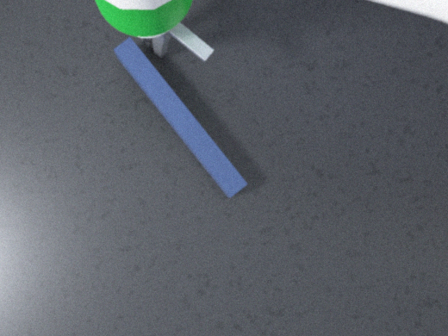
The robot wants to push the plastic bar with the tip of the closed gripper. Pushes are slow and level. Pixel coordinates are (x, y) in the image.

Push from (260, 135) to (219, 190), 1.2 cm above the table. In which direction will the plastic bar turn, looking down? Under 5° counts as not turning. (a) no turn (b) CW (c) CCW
b
